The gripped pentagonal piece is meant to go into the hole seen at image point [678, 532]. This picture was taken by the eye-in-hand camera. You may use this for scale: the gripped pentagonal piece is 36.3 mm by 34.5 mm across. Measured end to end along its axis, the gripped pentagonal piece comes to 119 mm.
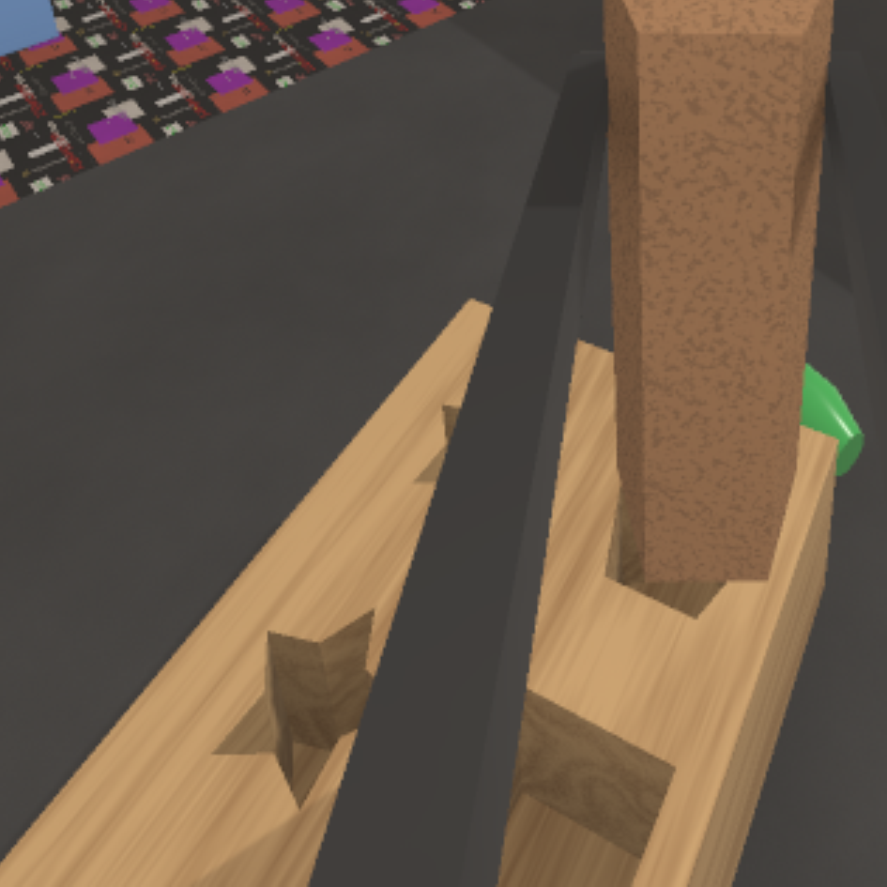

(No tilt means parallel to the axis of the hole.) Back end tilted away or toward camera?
toward

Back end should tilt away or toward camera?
away

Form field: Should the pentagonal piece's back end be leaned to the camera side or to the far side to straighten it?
The back end should be leaned 1.6° to the far side.

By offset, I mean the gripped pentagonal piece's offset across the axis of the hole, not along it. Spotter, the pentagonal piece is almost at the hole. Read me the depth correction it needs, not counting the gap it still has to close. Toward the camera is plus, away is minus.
-22.3 mm

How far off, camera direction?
22.3 mm too close to the camera.

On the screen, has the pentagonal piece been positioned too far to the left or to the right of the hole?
It has been positioned too far to the right.

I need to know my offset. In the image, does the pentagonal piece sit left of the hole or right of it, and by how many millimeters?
Right of it, 5.9 mm

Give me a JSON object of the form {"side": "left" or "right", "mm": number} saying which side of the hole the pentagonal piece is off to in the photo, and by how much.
{"side": "right", "mm": 5.9}

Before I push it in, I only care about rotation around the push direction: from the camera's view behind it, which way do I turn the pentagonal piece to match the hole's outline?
Clockwise

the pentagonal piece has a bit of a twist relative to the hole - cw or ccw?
ccw
